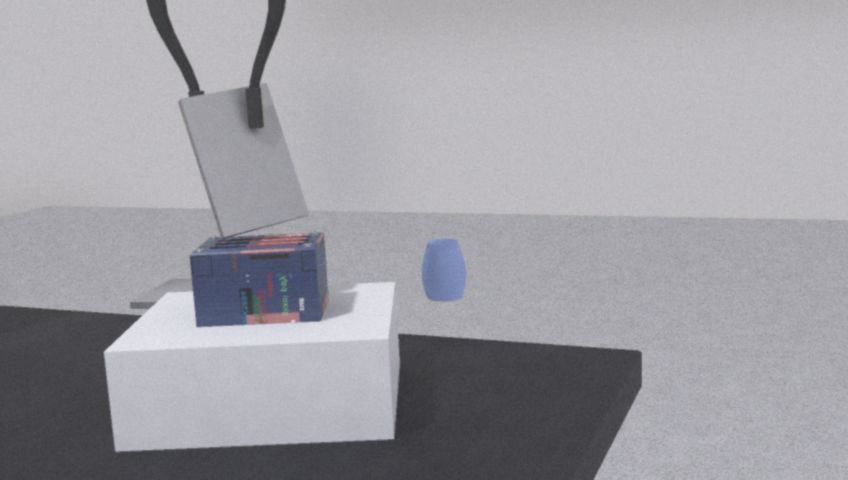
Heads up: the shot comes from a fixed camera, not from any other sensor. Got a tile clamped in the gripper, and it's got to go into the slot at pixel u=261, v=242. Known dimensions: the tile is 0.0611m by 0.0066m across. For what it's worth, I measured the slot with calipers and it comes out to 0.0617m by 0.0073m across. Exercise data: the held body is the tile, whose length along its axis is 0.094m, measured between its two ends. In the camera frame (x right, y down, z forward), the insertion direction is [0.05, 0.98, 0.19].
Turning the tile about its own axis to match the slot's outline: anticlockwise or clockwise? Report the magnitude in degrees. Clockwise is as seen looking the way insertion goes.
32 deg clockwise
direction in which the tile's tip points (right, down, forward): [0.31, 0.95, -0.05]
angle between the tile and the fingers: 20 deg
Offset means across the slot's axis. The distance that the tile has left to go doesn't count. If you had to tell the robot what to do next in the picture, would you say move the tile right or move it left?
I'd say move it left.
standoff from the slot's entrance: 8 mm
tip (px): (266, 226)
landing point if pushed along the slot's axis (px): (267, 238)
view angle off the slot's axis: 79 deg
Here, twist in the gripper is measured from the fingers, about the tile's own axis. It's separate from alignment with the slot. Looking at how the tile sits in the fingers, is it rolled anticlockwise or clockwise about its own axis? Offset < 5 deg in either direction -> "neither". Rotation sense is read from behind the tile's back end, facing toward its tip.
anticlockwise
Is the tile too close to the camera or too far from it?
Too far
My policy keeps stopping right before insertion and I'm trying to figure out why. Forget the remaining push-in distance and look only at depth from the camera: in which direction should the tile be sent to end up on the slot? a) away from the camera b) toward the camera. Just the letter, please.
b
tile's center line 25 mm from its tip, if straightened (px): (263, 188)
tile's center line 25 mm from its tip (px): (254, 190)
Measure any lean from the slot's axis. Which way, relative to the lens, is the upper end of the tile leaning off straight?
Away from the lens
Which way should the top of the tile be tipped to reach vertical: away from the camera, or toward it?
toward
